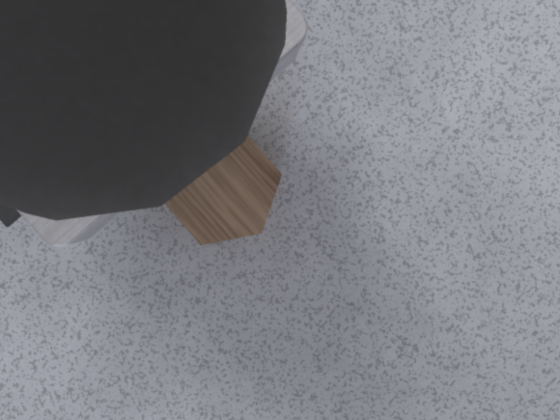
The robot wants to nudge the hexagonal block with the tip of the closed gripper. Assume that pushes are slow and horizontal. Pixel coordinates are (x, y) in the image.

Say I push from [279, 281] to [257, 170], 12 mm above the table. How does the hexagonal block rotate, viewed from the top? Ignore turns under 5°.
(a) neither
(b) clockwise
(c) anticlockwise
c
